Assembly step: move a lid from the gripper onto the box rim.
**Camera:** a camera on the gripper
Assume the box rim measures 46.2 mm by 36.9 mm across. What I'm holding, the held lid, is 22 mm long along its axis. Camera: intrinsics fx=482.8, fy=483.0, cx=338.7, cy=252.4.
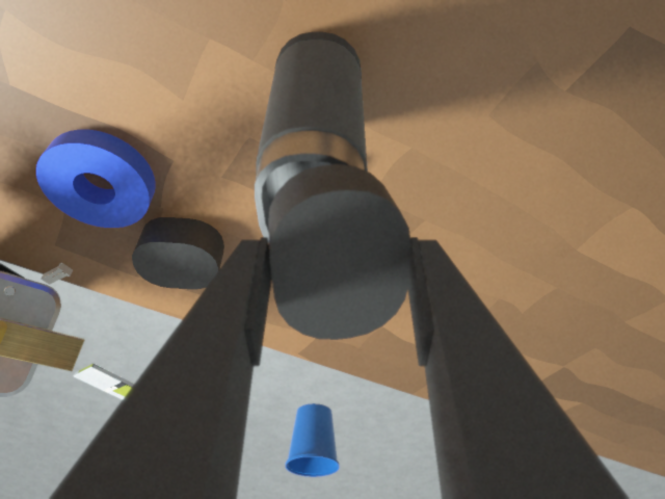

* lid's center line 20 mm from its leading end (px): [341, 268]
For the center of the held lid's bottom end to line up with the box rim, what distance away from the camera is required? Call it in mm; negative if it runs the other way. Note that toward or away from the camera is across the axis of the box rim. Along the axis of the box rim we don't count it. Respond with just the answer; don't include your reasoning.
-1.8
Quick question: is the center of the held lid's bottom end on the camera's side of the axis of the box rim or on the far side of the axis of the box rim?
far side
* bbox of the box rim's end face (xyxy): [254, 153, 365, 258]
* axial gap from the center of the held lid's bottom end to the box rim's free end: 10.7 mm
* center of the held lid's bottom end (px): [332, 237]
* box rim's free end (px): [311, 211]
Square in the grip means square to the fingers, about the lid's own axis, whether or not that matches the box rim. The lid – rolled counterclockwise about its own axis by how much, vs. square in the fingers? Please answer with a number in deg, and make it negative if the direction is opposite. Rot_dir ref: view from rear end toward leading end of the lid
1
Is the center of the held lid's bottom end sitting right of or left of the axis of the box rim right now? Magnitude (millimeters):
right, 7.4 mm
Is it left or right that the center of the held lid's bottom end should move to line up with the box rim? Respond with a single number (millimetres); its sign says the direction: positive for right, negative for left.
-7.4
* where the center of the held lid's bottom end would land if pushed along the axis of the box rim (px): [332, 215]
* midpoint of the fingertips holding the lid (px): [339, 255]
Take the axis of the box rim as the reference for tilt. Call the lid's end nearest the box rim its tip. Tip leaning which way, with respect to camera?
Away from the camera.
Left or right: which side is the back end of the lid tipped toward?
Right
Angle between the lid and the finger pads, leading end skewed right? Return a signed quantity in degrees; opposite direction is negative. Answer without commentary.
-8
